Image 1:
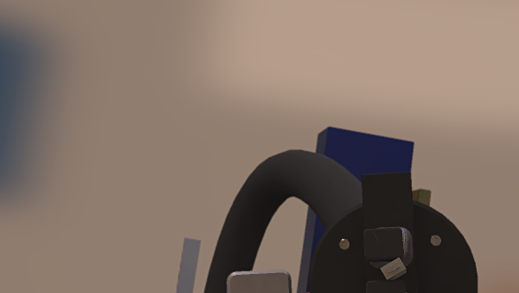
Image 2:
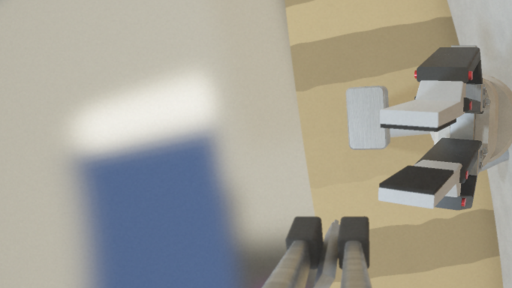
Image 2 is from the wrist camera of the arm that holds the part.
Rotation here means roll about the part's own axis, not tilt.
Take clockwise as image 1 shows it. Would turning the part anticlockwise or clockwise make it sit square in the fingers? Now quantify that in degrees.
28.0° clockwise
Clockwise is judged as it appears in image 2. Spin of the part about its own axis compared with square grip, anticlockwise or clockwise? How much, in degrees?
28.0° clockwise
